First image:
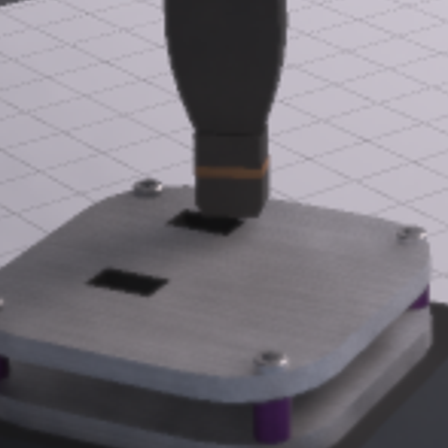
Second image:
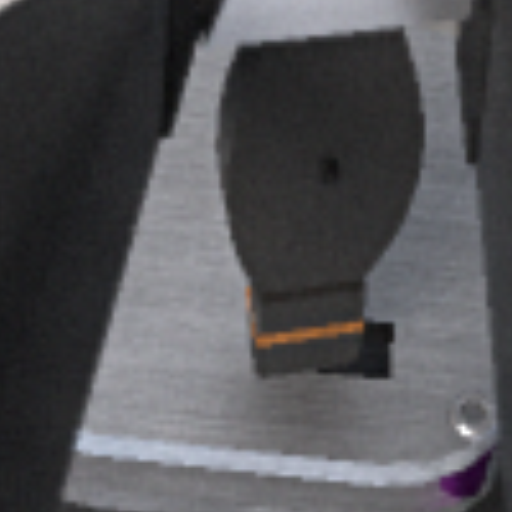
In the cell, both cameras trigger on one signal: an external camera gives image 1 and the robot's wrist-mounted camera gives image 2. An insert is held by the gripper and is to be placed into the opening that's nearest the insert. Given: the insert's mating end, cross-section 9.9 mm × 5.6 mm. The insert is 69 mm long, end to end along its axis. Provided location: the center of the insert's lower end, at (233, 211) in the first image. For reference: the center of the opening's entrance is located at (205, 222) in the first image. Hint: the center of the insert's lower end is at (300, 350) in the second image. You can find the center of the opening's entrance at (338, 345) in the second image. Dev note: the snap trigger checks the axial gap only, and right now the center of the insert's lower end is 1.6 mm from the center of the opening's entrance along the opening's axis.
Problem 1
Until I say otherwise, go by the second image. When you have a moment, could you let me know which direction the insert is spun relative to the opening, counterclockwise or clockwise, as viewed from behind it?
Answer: Counterclockwise
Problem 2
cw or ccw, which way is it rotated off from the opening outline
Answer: ccw
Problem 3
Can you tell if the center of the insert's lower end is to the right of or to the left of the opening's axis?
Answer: Left
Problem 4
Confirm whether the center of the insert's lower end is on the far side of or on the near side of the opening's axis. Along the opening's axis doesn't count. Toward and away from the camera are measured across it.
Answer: Near side
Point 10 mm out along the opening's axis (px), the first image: (203, 158)
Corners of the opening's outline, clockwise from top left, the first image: (163, 224), (184, 208), (247, 220), (227, 236)
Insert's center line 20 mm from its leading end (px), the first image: (228, 82)
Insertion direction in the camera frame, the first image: [0.02, 0.95, 0.32]
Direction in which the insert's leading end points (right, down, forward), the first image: [0.02, 0.95, 0.32]
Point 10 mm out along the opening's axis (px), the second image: (345, 285)
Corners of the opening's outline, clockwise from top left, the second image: (288, 312), (394, 323), (390, 380), (281, 368)
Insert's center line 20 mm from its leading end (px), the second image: (312, 223)
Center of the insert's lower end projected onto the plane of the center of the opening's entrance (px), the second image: (299, 360)
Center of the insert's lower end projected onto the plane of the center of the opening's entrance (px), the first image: (234, 221)
